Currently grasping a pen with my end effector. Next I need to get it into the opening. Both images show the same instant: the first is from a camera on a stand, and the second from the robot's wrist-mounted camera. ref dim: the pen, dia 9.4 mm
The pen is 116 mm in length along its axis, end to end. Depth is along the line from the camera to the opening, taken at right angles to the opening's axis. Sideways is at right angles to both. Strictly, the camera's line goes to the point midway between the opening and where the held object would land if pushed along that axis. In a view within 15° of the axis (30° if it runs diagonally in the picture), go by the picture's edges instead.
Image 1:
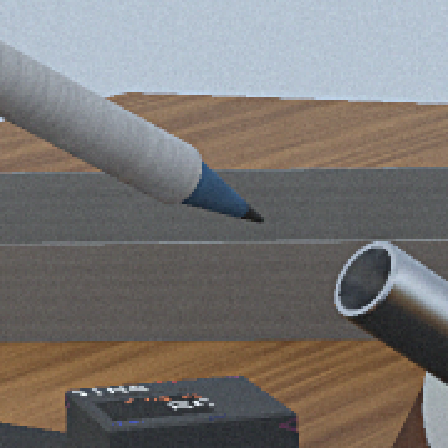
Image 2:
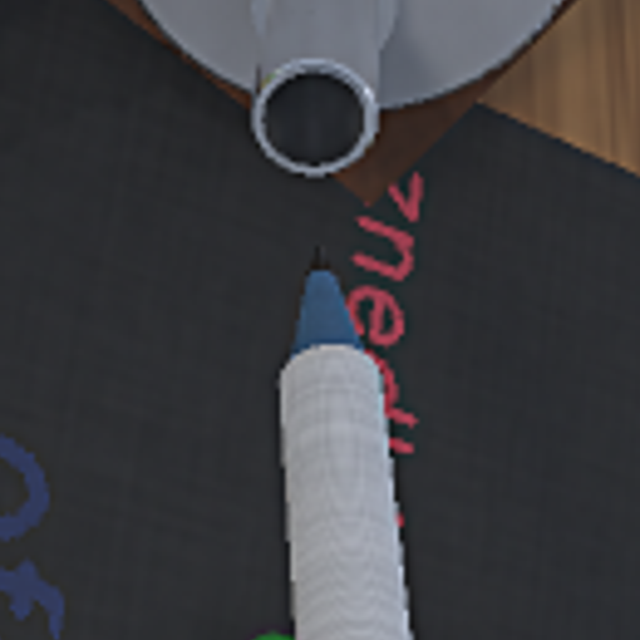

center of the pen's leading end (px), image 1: (261, 220)
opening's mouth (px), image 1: (364, 278)
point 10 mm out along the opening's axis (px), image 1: (321, 249)
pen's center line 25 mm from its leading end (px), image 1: (157, 163)
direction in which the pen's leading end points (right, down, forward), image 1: [0.63, 0.29, 0.72]
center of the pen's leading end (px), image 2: (318, 249)
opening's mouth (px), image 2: (313, 119)
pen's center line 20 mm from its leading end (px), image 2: (330, 380)
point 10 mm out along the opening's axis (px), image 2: (310, 154)
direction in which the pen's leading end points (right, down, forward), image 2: [-0.08, -0.79, 0.61]
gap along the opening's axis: 25.0 mm
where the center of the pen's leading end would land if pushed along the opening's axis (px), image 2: (325, 153)
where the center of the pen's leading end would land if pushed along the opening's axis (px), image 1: (372, 294)
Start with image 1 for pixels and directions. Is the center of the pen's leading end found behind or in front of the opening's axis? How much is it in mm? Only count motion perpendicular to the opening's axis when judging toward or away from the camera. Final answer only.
in front, 4.1 mm
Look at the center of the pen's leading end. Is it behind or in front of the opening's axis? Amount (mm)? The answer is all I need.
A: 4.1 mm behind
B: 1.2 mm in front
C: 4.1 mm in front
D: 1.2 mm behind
C
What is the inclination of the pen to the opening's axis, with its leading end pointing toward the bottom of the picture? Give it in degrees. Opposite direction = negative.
-4
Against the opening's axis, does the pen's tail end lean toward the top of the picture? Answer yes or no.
no
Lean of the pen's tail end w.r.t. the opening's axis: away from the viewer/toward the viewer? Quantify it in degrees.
toward, 13 degrees
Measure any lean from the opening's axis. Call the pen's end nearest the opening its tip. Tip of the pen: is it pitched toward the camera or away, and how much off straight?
Away, 13°
